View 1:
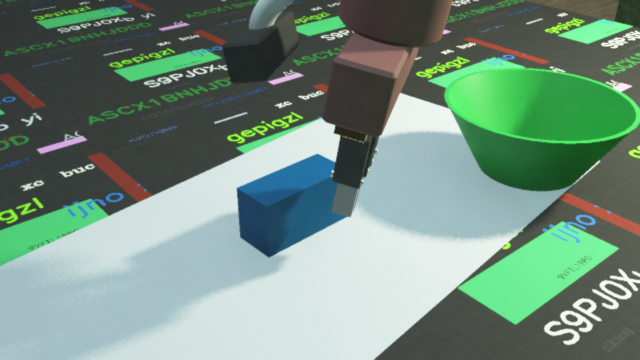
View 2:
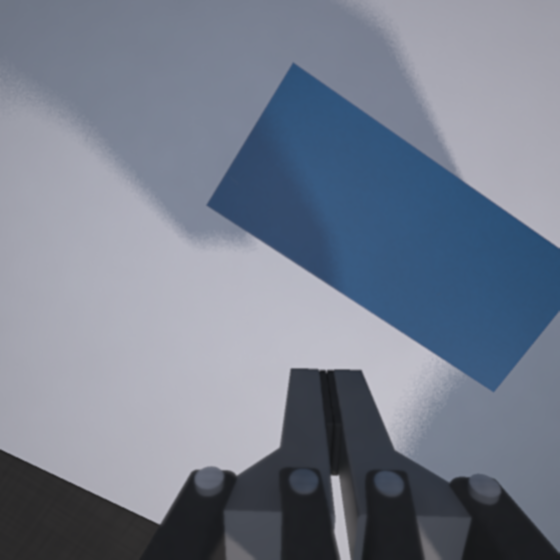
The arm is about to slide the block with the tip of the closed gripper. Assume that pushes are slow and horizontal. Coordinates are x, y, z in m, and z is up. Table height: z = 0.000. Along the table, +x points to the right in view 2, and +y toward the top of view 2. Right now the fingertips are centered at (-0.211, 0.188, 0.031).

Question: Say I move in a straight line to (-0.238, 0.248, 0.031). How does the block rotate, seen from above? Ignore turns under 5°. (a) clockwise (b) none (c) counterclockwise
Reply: a

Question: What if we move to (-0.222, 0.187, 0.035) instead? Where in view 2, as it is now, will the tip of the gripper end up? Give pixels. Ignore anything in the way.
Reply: (281, 400)

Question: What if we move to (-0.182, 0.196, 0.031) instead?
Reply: (446, 363)

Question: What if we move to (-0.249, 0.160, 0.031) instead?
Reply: (181, 491)
